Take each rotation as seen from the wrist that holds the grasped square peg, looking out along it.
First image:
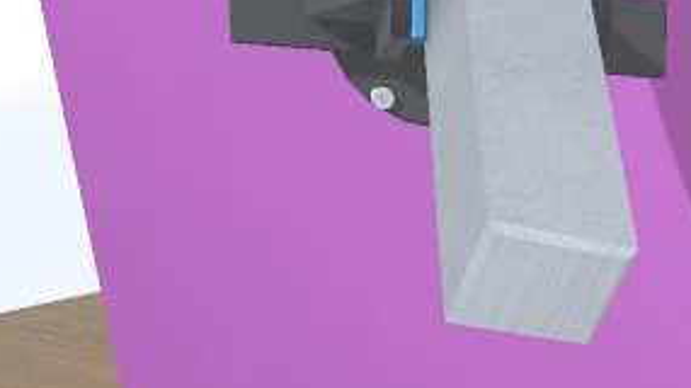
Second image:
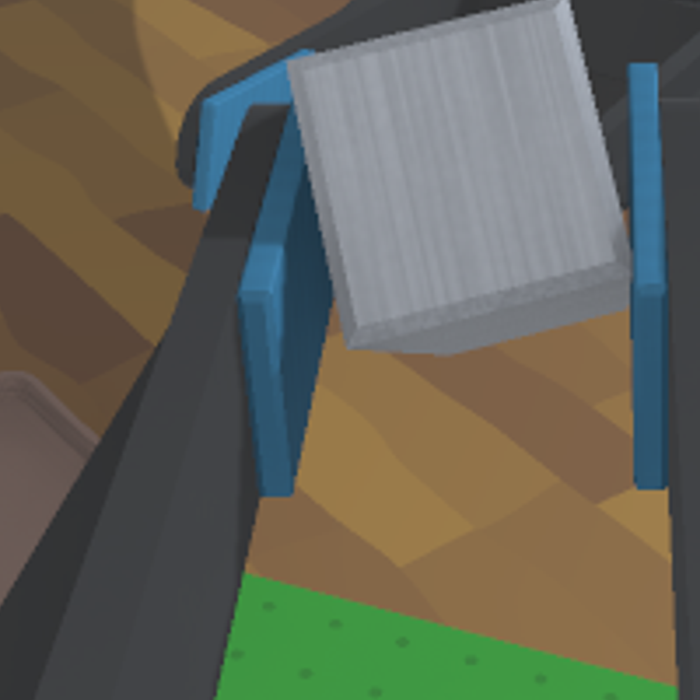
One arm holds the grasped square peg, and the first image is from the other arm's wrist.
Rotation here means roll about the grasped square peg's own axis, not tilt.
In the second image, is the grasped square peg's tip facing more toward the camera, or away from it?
away

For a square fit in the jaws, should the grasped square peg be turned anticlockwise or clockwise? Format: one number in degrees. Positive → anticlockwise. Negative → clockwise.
-13
